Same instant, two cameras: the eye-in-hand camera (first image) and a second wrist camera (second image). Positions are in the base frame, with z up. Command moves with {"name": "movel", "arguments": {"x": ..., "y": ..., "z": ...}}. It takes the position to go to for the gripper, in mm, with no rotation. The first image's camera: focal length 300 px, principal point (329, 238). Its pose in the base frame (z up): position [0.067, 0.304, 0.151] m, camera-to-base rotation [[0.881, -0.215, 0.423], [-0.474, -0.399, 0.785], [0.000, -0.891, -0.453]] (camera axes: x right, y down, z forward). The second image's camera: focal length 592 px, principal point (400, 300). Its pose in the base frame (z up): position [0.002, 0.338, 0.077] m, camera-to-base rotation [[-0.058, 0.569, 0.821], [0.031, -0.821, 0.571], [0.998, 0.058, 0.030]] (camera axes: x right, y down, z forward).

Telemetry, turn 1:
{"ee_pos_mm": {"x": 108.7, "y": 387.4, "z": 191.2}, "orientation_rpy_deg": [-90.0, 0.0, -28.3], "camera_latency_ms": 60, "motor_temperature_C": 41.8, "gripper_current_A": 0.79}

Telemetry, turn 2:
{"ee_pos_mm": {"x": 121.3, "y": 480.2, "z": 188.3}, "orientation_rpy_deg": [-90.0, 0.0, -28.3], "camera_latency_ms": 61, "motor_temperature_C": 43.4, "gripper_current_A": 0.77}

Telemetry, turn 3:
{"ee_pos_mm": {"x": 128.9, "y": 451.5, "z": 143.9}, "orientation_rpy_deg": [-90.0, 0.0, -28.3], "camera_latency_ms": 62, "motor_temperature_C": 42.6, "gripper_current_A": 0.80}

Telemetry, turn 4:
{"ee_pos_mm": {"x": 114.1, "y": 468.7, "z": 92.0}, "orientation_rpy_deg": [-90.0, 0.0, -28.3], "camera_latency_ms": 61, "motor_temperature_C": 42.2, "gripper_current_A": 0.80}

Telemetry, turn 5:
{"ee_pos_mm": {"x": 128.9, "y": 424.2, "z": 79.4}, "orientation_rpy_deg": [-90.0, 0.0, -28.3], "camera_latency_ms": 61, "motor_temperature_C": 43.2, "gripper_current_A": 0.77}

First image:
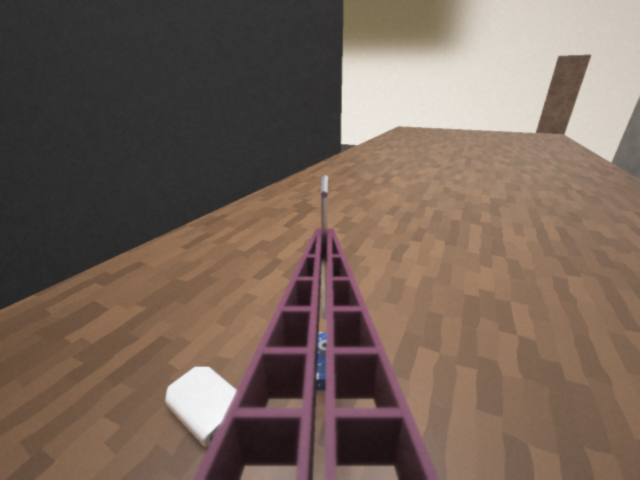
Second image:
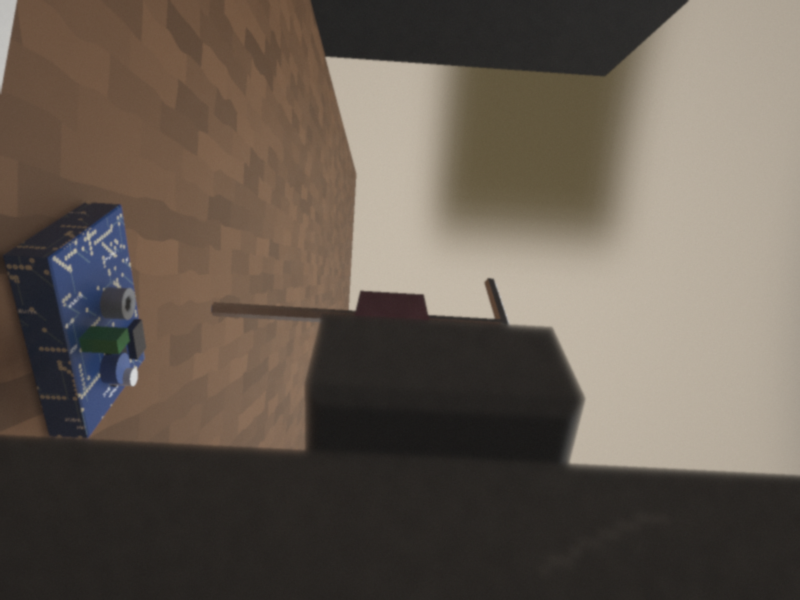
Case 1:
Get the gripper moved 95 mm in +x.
{"name": "movel", "arguments": {"x": 223.9, "y": 424.2, "z": 79.4}}
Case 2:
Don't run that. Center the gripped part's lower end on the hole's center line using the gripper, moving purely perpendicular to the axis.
{"name": "movel", "arguments": {"x": 128.8, "y": 424.2, "z": 79.4}}
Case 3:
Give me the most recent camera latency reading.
61 ms
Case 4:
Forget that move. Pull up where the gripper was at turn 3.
{"x": 128.9, "y": 451.5, "z": 143.9}
